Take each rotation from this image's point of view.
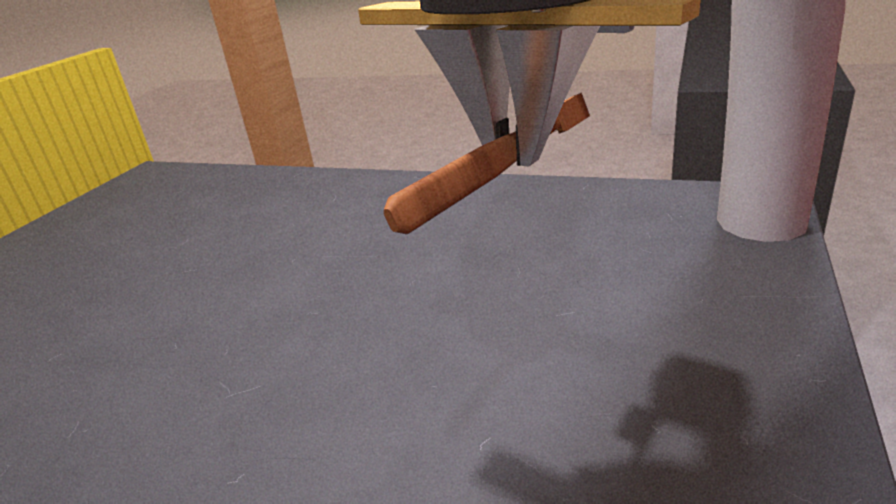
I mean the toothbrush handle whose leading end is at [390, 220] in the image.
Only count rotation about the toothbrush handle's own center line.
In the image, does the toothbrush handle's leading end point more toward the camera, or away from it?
Toward
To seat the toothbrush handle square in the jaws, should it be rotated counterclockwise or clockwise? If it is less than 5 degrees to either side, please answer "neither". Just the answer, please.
Clockwise
